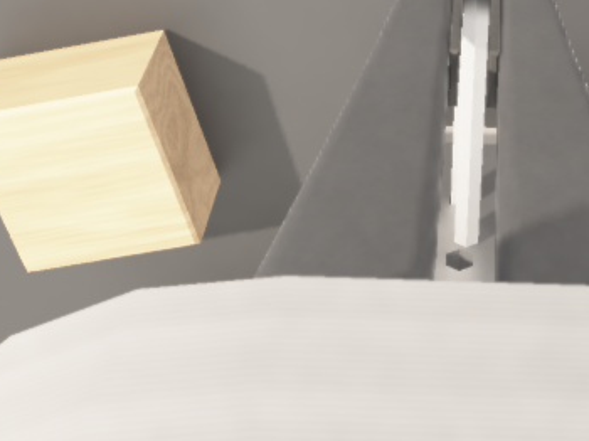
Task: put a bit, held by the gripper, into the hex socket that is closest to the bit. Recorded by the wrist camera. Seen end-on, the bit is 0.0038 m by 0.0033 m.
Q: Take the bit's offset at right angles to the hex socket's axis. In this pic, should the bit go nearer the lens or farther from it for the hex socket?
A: Nearer

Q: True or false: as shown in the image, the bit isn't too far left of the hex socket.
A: True

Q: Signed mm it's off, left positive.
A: -0.9 mm
